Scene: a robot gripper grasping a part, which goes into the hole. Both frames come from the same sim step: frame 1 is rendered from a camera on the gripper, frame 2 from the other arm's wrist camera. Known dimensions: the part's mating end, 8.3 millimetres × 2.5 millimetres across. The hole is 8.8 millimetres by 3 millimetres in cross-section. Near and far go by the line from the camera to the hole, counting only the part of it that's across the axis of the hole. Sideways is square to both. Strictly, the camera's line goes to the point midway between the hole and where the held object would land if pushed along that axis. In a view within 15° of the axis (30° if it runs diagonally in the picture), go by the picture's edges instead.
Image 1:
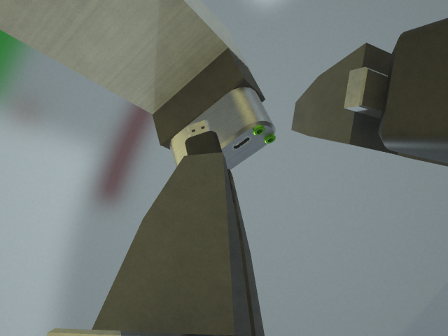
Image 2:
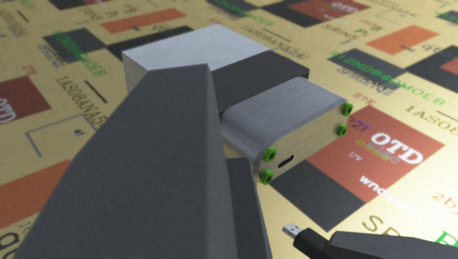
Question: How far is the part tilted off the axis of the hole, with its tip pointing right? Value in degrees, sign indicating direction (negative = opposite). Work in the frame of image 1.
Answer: +4
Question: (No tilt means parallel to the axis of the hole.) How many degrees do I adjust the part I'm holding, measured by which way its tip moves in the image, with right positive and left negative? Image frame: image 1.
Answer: -4°
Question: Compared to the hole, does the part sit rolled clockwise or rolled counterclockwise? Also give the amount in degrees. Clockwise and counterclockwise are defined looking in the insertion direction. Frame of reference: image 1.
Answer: 24° clockwise
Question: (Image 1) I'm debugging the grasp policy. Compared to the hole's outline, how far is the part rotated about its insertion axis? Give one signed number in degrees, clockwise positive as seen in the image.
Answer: 24°
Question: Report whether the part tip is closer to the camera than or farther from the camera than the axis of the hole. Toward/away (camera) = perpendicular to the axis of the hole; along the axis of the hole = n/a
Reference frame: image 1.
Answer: closer
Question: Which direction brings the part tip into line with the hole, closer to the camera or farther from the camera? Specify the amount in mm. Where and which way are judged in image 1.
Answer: 30.0 mm farther
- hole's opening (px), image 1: [241, 143]
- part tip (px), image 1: [197, 124]
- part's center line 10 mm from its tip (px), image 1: [202, 145]
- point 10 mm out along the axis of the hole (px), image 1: [248, 160]
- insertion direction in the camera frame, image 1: [-0.30, -0.80, 0.52]
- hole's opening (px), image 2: [285, 161]
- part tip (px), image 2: [287, 226]
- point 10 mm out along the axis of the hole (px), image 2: [306, 175]
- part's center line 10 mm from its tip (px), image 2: [306, 240]
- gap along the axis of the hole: 5.0 mm
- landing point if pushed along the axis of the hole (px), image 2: [278, 219]
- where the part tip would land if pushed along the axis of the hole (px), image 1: [194, 114]
